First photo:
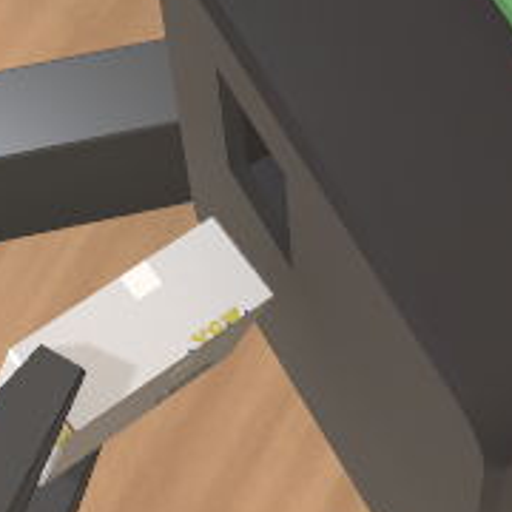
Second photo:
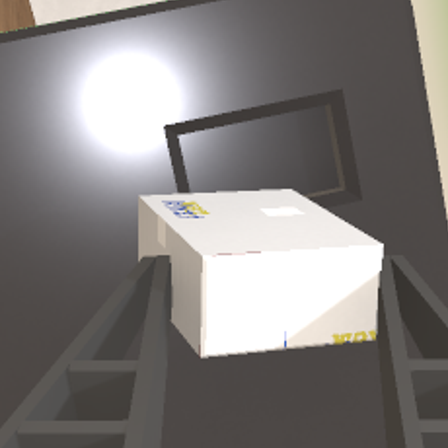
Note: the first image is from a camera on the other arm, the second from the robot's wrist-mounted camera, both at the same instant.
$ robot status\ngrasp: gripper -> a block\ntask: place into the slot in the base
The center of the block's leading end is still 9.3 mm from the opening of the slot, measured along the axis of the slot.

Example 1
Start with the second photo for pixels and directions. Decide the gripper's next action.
Swing the block's tail end 13° left and 8° up in the image, pivoting on its leading end. Twist it 12° counterclockwise, as seen from its tail end. Shift the block 8.4 mm right and 9.4 mm up in the image. Then guide it straight in.
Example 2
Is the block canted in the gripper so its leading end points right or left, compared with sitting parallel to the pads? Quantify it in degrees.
21° left
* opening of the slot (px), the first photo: [255, 171]
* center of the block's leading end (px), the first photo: [223, 286]
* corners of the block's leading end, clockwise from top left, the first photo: [216, 219], [272, 291], [231, 349], [178, 281]
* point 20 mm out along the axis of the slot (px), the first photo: [112, 245]
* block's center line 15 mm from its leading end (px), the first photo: [130, 349]
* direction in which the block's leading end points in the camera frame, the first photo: [0.73, -0.48, 0.48]
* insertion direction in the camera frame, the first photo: [0.86, -0.44, 0.24]
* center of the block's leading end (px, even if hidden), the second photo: [214, 233]
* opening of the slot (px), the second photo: [264, 163]
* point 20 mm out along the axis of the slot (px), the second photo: [283, 172]
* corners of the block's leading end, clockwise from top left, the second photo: [140, 198], [286, 191], [283, 266], [141, 276]
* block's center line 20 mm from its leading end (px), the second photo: [262, 273]
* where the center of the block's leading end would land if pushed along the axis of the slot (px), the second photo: [210, 226]
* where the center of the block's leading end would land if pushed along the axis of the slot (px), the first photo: [287, 252]
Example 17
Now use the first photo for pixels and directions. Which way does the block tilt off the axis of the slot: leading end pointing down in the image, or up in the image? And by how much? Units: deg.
5° up
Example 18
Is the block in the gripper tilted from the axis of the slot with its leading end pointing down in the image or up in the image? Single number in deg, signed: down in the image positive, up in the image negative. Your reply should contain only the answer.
-5
